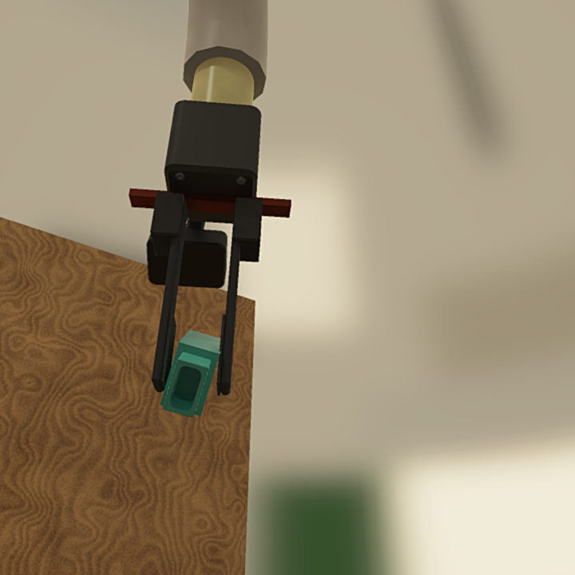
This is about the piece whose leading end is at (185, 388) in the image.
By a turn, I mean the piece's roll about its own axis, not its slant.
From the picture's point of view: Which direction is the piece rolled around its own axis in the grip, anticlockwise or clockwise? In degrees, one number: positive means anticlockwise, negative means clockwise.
-14

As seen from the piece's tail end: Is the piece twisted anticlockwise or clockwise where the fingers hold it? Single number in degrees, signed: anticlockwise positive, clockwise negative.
14

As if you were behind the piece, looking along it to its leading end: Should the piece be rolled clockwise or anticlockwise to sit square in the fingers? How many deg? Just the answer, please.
14° clockwise

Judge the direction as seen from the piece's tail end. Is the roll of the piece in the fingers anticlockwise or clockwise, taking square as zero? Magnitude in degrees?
14° anticlockwise
